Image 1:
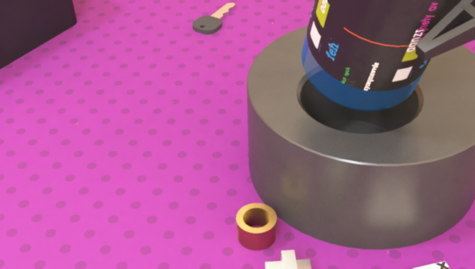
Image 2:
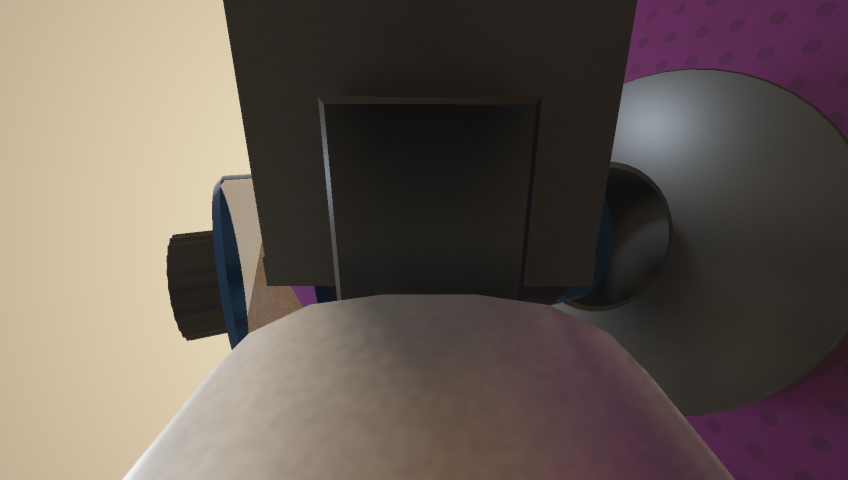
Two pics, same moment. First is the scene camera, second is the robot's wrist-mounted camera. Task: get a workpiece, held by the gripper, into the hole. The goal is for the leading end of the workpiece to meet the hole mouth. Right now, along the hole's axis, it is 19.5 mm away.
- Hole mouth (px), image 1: (359, 93)
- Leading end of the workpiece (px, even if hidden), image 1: (359, 63)
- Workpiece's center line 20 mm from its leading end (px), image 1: (370, 36)
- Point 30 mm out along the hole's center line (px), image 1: (365, 42)
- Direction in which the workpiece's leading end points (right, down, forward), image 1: [-0.07, 0.52, 0.85]
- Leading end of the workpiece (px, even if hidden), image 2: (555, 227)
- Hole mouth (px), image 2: (589, 235)
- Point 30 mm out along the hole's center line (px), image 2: (544, 225)
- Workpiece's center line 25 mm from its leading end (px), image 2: (503, 236)
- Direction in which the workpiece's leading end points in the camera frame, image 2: [0.92, -0.14, 0.38]
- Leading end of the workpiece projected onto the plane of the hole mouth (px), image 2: (584, 234)
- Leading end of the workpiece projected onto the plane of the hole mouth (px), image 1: (356, 96)
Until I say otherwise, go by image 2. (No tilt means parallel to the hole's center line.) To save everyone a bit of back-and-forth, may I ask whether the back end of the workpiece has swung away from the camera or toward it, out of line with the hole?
Away
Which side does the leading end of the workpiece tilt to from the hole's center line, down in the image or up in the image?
Up
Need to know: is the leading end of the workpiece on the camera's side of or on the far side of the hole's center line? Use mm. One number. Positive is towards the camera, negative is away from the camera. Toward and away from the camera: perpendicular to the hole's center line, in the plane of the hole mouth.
-2.7
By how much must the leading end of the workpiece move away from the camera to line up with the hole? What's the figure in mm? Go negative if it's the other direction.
-2.7
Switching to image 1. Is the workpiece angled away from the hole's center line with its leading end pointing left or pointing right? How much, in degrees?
10 degrees left
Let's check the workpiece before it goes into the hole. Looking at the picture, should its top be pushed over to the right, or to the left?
Left
